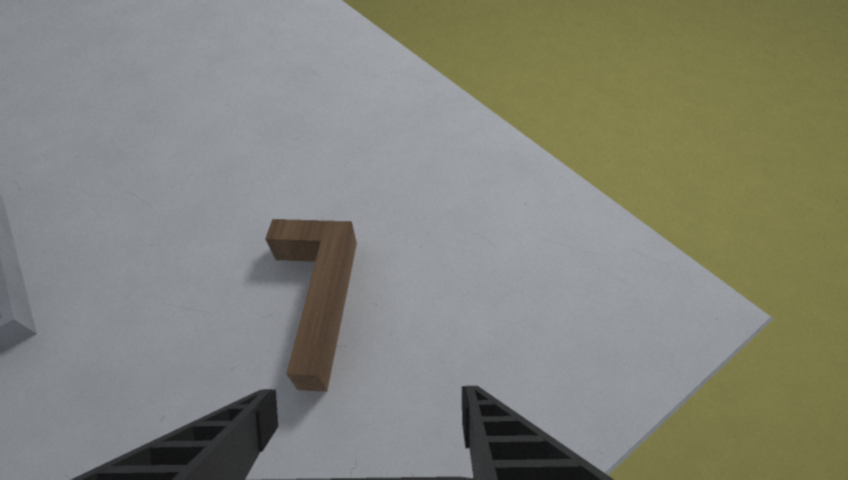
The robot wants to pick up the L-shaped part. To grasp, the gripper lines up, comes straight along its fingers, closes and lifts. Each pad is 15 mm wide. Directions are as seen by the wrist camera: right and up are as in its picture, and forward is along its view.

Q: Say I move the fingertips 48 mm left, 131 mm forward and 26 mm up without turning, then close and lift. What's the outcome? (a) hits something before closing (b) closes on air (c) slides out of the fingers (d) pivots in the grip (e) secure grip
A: e
